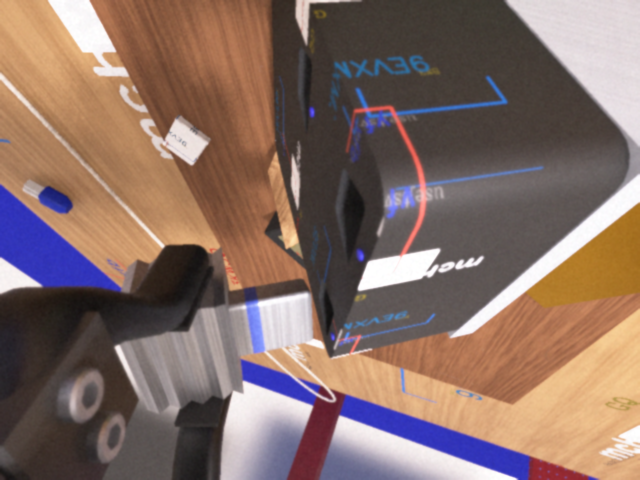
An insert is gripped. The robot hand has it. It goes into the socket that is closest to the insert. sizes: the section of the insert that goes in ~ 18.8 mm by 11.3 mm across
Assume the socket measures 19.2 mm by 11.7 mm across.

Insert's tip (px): (307, 305)
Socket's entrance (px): (325, 306)
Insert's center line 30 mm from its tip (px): (199, 326)
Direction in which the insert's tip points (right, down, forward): [0.97, -0.15, 0.20]
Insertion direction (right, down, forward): [0.97, -0.16, 0.19]
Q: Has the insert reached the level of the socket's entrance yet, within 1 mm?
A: No
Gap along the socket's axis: 4 mm
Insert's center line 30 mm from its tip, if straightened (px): (199, 326)
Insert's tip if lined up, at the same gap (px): (310, 309)
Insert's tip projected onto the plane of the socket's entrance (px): (322, 302)
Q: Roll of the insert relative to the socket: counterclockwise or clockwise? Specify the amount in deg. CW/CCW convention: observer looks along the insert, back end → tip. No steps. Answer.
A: Counterclockwise, 25.8 degrees
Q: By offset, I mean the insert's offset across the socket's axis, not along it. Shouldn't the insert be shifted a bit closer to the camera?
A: Yes
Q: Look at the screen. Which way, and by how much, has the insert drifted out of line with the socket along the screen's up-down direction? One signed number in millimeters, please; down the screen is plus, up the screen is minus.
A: -1 mm
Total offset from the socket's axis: 4 mm
